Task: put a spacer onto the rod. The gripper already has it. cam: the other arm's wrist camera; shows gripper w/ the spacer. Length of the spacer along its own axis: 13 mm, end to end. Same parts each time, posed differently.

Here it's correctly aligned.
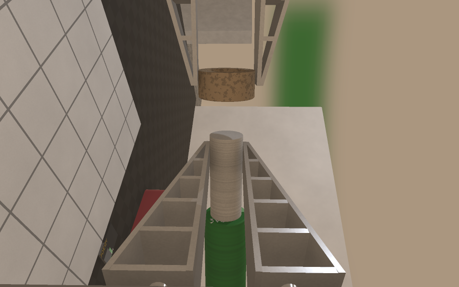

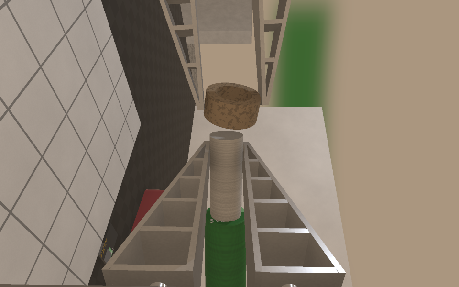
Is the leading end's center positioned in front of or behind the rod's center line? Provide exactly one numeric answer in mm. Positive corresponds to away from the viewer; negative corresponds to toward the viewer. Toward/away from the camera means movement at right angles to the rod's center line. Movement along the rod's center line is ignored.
+3.4

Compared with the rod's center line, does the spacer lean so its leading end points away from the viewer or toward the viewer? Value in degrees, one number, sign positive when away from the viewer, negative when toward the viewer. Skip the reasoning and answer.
+14

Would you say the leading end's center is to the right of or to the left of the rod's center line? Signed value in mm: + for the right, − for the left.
+1.9

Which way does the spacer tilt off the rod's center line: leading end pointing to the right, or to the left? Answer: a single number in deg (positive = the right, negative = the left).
-8
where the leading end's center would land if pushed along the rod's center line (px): [230, 133]

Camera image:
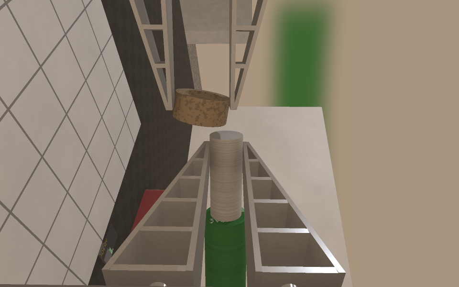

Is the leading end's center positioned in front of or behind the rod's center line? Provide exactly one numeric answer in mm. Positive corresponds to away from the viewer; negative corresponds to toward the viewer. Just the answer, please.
+2.6

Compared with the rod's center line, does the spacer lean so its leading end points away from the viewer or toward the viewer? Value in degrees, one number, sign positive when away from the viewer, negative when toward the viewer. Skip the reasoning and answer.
0

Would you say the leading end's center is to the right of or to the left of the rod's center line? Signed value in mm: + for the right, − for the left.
-13.6

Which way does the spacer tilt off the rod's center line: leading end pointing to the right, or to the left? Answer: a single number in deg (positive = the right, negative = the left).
-9
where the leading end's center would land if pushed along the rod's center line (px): [199, 133]

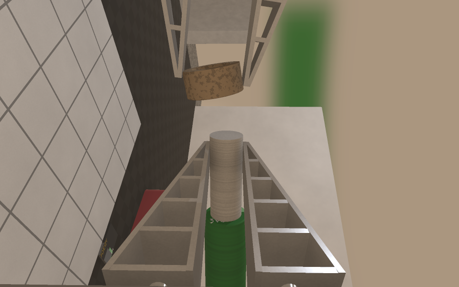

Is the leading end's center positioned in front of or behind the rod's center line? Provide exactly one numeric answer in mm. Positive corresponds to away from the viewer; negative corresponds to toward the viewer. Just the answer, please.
-2.9

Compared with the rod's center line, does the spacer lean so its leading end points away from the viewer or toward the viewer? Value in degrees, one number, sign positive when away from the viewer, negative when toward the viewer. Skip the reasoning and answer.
+1

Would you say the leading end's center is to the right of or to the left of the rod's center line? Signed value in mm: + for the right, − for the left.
-5.4

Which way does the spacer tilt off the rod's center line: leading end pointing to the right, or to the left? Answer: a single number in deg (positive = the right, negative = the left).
+10
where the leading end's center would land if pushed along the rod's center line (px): [215, 136]

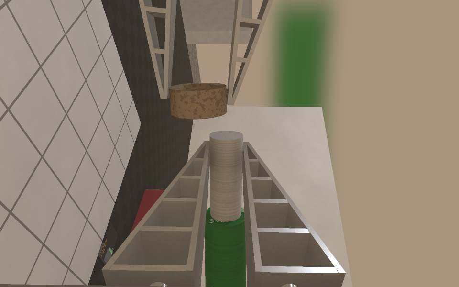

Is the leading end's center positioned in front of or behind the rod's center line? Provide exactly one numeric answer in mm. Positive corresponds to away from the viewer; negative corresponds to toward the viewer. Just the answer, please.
-1.7

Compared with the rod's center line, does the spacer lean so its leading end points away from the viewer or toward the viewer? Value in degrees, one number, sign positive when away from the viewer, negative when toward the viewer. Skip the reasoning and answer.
0

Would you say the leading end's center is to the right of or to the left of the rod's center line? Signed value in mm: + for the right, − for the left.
-13.5

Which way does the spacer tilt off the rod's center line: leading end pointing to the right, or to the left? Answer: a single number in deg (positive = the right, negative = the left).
+2
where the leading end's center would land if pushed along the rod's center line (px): [199, 136]

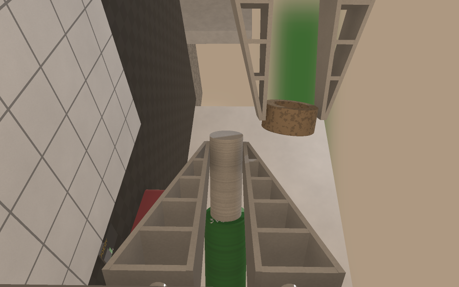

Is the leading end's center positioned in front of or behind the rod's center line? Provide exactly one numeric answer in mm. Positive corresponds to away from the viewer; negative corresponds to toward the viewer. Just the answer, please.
+8.4

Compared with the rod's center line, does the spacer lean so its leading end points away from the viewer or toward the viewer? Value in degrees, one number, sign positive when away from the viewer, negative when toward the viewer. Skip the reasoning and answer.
-1

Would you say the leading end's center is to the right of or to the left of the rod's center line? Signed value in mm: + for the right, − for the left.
+31.5

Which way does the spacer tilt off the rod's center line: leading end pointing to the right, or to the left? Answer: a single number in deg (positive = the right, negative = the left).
-5
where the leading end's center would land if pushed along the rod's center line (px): [287, 132]

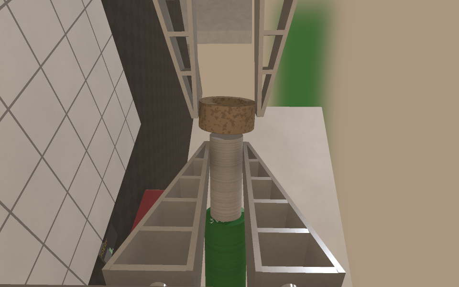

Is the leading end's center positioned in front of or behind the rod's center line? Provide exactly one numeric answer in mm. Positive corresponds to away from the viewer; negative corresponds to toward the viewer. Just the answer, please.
-3.5

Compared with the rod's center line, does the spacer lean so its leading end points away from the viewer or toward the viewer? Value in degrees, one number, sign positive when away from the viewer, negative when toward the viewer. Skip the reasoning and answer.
0

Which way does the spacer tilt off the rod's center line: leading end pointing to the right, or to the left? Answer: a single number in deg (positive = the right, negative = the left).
-2
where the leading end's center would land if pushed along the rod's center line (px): [226, 136]

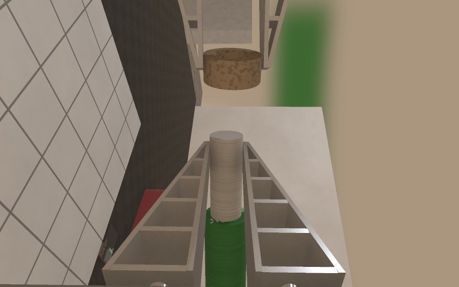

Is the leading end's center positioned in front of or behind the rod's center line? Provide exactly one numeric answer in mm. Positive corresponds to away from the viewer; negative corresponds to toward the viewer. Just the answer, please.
-0.7

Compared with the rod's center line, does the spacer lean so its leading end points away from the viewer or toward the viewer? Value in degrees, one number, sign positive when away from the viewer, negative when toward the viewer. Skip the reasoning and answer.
+10

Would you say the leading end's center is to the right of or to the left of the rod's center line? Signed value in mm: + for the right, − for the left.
+2.6

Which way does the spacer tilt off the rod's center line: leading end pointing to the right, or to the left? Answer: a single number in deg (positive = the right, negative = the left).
-1
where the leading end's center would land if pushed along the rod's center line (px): [231, 135]
